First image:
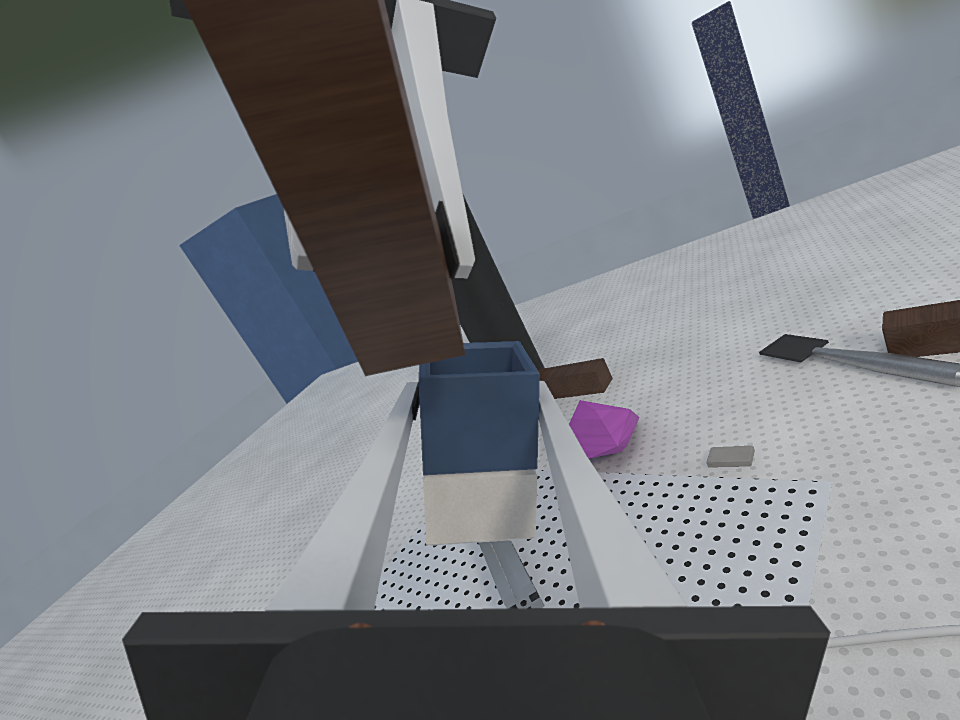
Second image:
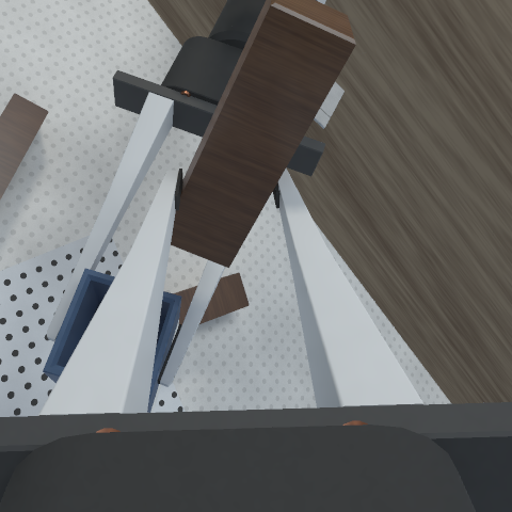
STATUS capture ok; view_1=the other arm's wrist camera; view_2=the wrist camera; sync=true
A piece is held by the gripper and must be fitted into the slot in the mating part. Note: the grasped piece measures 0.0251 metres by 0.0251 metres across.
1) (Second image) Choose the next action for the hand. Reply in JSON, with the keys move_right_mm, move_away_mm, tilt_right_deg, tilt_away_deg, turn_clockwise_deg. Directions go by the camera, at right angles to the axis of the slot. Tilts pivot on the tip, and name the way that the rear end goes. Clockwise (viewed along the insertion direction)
{"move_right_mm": -30.1, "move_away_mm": -28.3, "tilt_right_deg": -20, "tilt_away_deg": -26, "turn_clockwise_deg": 1}
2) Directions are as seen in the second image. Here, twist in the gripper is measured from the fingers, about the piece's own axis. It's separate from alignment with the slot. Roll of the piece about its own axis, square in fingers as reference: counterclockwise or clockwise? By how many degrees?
7 deg clockwise
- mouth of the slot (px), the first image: (474, 357)
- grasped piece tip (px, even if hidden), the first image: (412, 332)
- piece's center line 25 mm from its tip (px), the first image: (386, 256)
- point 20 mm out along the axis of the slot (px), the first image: (473, 299)
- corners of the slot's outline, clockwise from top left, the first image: (429, 346), (512, 343), (527, 369), (429, 373)
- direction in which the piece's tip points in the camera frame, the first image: [0.15, 0.65, 0.74]
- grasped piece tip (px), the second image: (199, 233)
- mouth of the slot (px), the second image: (115, 332)
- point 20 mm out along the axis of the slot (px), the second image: (110, 318)
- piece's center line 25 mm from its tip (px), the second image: (226, 180)
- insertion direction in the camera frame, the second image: [-0.11, 0.50, 0.86]
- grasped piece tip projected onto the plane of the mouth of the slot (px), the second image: (196, 251)
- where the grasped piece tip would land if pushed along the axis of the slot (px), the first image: (416, 399)
